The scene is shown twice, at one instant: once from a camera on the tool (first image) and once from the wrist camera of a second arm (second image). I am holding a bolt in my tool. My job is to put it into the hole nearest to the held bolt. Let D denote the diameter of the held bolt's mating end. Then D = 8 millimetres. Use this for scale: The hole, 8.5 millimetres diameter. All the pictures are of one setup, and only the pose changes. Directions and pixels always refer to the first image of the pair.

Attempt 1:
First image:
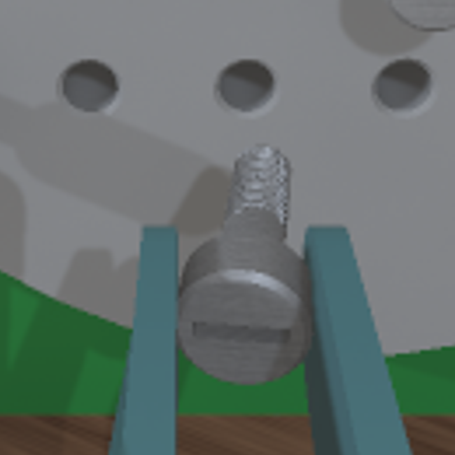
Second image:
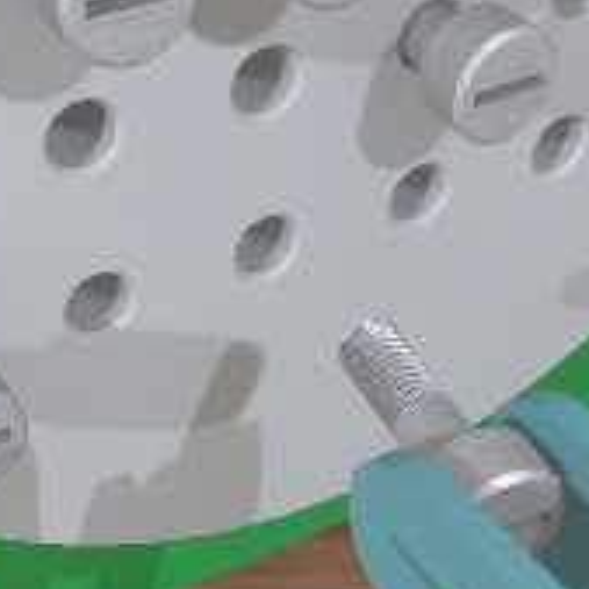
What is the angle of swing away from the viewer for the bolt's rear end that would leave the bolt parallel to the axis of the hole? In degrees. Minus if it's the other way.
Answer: 1.1
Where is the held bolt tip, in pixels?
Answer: (262,169)

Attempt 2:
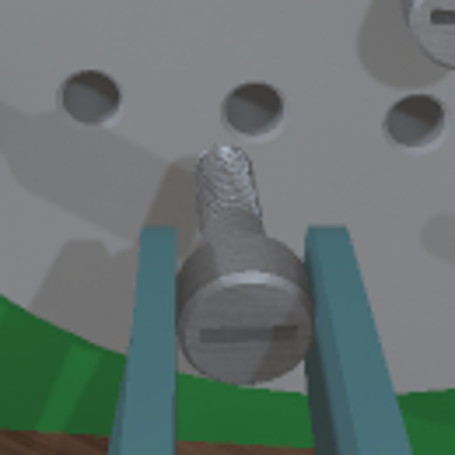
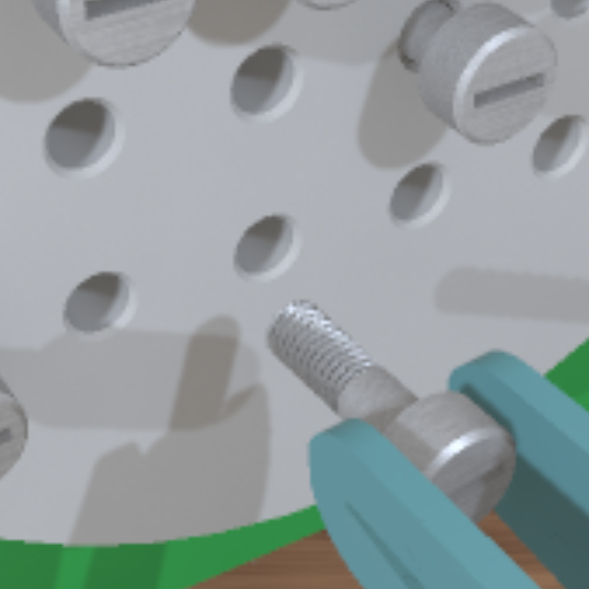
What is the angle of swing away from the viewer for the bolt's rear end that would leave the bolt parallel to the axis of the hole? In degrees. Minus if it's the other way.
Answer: -0.4
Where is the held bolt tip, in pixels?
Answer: (223,168)

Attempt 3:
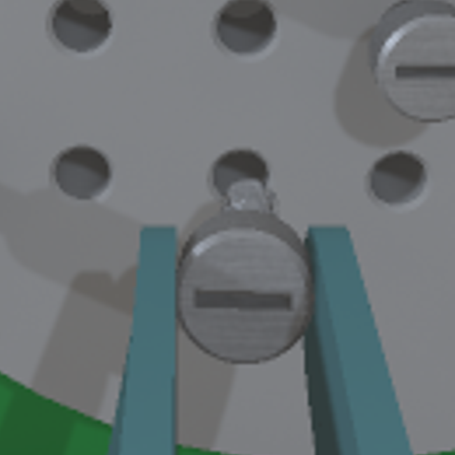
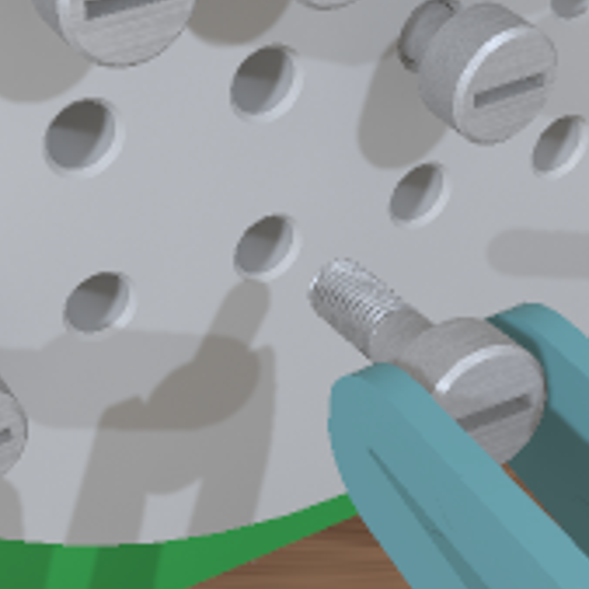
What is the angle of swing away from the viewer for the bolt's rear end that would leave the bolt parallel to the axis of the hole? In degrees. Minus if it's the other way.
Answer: 11.2
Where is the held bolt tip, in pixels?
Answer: (249,206)

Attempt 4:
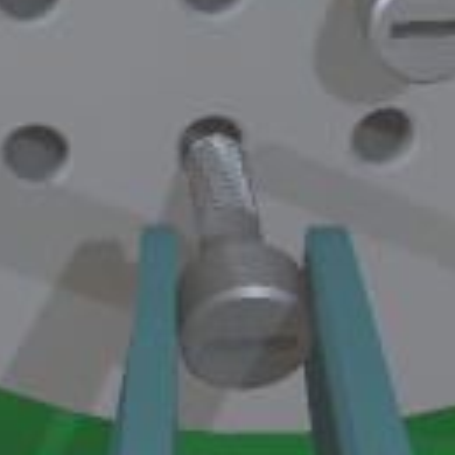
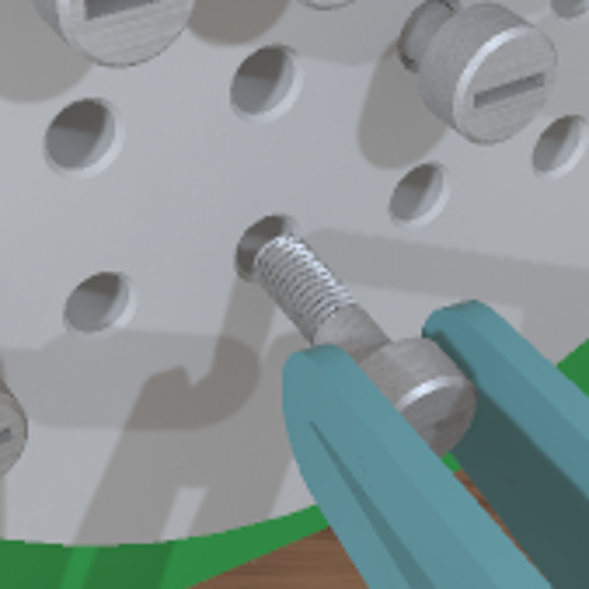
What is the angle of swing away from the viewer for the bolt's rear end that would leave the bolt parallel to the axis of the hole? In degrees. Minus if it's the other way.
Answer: -5.3
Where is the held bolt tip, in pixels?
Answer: (215,157)
